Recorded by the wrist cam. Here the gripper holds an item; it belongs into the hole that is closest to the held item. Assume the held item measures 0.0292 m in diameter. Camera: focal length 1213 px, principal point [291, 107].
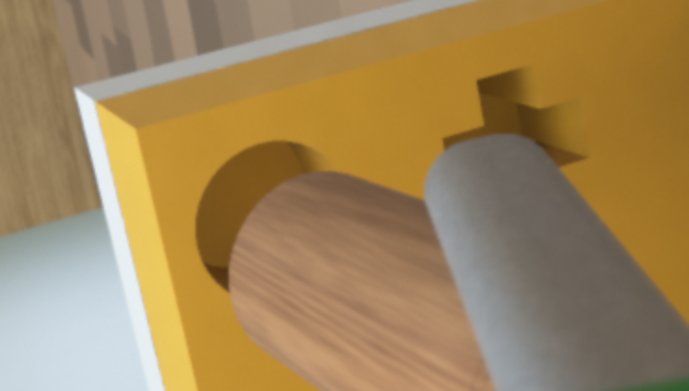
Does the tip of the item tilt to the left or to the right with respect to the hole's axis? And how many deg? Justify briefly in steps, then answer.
Tip at [313, 264]
30 mm back along its center line: [418, 318]
If it were straight, that would be at [397, 324]
The difference has a component of 21.5 px to the right
At about 7.16 px/mm, that's 21.5 / 7.16 = 3.0 mm
Its rear end leans asin(3.0 / 30) = 6° that way, so its tip points to the left
Final answer: Left, 6°

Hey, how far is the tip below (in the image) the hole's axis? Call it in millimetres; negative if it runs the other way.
-1.7

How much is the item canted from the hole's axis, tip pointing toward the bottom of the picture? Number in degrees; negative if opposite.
1

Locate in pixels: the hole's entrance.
[275, 222]

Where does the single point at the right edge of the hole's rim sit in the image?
[352, 216]

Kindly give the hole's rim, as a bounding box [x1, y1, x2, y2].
[195, 141, 352, 303]

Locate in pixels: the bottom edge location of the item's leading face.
[313, 345]

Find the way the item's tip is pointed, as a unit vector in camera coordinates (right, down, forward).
[-0.43, -0.11, 0.89]

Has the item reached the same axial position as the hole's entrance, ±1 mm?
No

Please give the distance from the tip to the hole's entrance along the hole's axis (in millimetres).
33.6 mm

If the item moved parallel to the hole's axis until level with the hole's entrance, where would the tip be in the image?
[245, 215]

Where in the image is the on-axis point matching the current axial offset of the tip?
[348, 272]
